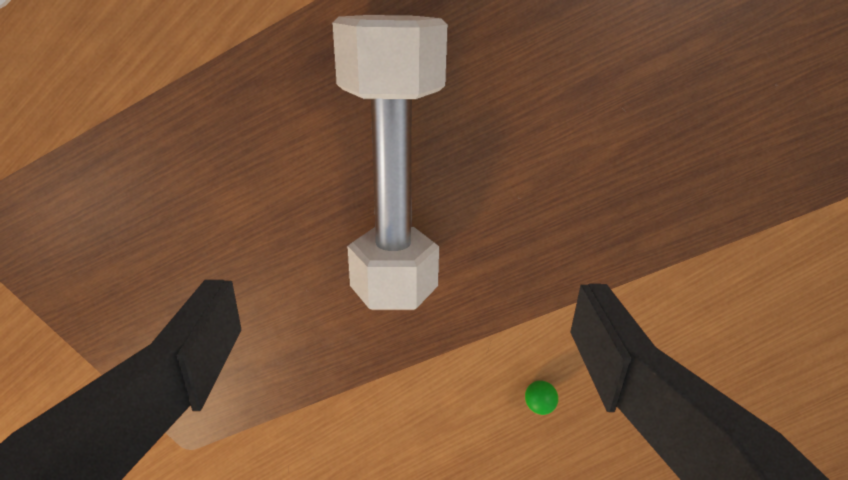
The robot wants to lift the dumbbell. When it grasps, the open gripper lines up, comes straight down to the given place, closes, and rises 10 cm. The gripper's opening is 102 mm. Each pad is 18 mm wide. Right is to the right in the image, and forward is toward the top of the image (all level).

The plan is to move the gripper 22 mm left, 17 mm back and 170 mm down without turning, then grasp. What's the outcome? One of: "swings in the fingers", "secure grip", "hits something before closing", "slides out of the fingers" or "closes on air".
secure grip

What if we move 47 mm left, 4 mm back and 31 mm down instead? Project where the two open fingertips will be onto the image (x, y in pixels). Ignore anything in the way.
(135, 265) and (418, 268)

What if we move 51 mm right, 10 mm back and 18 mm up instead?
(406, 371) and (764, 373)
